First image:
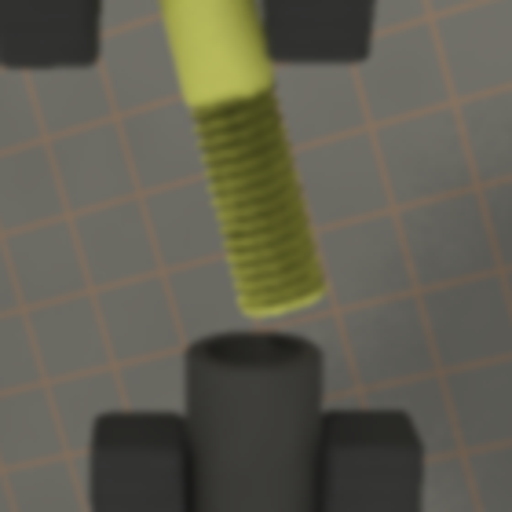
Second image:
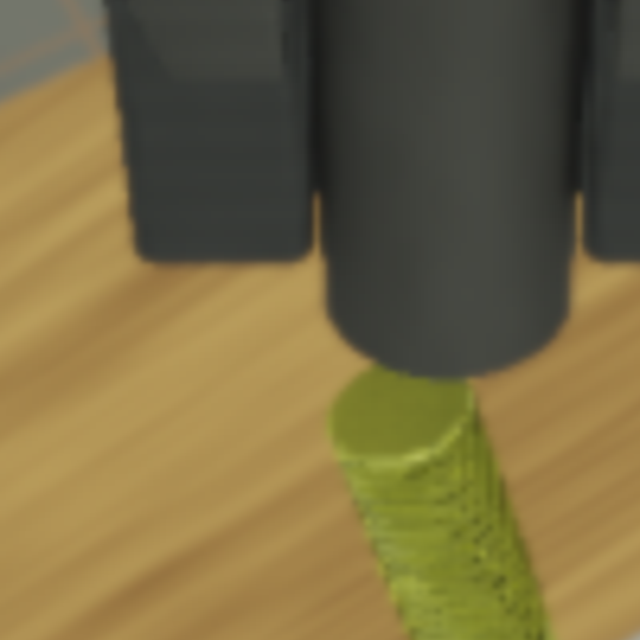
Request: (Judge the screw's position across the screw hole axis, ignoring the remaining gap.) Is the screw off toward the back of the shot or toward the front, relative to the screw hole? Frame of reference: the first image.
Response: Toward the front

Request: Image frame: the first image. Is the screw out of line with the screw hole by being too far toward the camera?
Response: Yes

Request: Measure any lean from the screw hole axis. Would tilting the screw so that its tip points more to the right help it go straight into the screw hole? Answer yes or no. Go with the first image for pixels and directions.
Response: no

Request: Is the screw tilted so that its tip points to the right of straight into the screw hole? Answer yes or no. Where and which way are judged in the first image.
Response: yes

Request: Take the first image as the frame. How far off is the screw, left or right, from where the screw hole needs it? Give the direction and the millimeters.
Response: 2.7 mm right

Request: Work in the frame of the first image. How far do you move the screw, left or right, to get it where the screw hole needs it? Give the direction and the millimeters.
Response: 2.7 mm left
